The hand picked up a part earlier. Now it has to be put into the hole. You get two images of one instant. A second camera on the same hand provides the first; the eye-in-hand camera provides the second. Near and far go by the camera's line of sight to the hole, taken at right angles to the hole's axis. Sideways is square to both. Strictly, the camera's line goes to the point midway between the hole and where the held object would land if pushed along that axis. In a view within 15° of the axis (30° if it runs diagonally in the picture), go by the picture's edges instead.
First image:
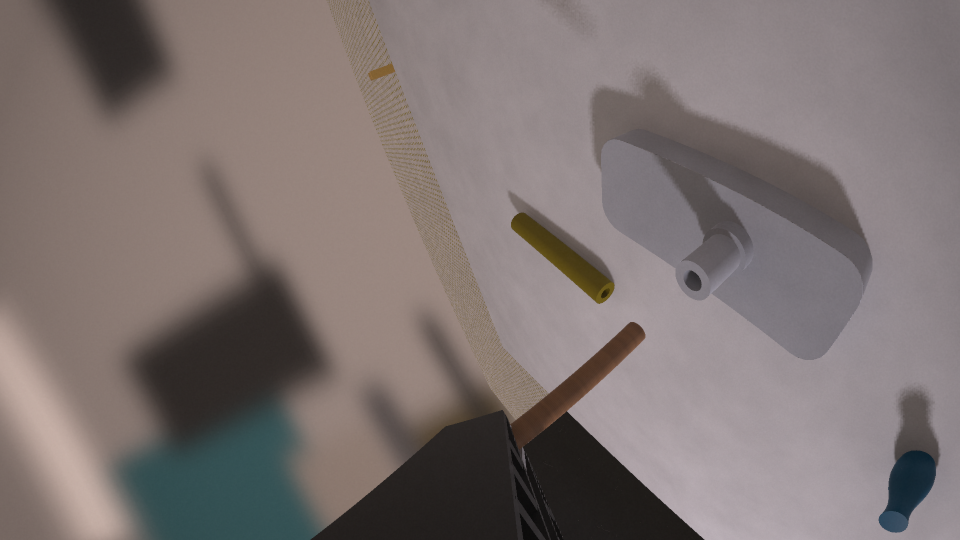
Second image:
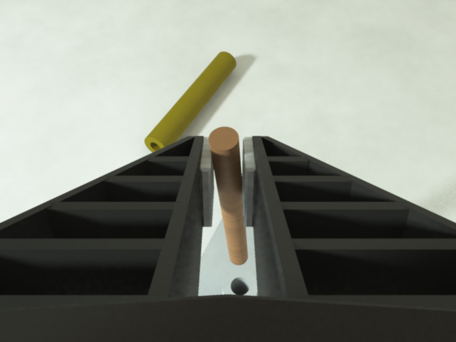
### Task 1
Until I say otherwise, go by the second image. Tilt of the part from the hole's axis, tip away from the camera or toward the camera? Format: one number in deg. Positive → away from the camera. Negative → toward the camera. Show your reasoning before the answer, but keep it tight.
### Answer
If it were straight, the part would be seen about 26° from end-on
It's seen about 22° from end-on
Its back end leans 26 - 22 = 4° toward the camera, so its tip points away from the camera
So: 4
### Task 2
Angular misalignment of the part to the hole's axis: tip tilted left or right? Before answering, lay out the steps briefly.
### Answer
Tip at (238, 256)
50 mm back along its center line: (227, 169)
If it were straight, that would be at (243, 157)
The difference has a component of 14.8 px left
At about 4.51 px/mm, that's 14.8 / 4.51 = 3.3 mm
Its back end leans asin(3.3 / 50) = 4° that way, so its tip points right
So: Right
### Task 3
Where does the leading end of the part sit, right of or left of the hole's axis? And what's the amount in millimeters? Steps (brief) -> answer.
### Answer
Tip at (238, 256), hole at (240, 286)
Gap along the axis ≈ 25.3 mm
Pushed straight in, it lands at (237, 286)
Its miss has a component of 2.8 px left
Scale that way ≈ 2.69 px/mm
Offset = 2.8 / 2.69 = 1.0 mm
So: Left, 1.0 mm
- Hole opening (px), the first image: (692, 280)
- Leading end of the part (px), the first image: (636, 330)
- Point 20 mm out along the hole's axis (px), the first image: (649, 316)
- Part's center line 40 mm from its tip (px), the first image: (519, 433)
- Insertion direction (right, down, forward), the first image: [0.85, -0.46, 0.26]
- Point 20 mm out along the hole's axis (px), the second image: (241, 263)
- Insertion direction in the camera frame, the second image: [0.00, 0.61, 0.79]
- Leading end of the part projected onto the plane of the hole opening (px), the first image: (693, 284)
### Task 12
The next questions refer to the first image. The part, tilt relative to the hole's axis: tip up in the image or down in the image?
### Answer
Up
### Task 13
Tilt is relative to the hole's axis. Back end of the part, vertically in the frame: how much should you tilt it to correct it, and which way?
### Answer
5°, up
